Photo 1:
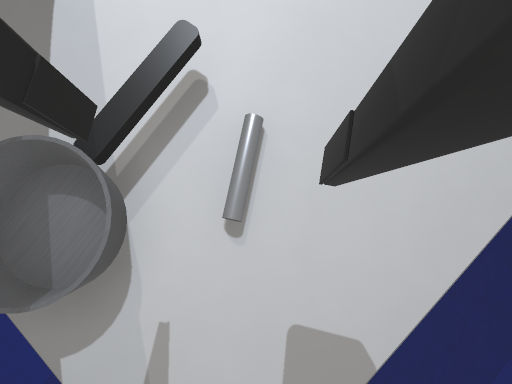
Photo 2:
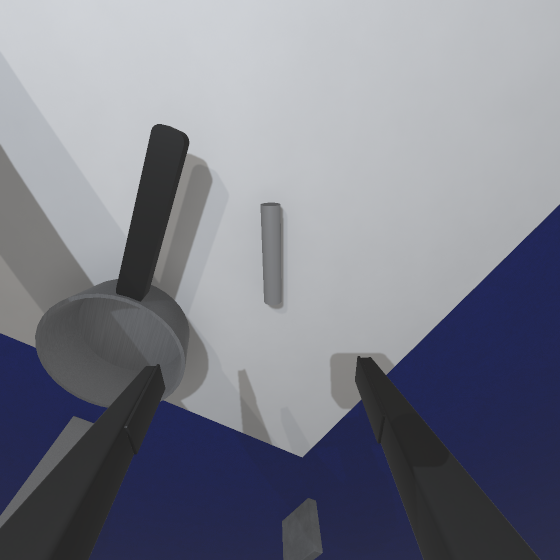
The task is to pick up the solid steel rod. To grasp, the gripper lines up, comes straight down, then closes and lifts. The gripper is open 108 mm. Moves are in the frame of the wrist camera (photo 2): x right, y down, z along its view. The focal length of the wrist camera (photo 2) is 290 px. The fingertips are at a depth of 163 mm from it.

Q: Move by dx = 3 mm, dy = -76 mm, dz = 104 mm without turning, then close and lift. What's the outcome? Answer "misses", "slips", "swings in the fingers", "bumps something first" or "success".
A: success
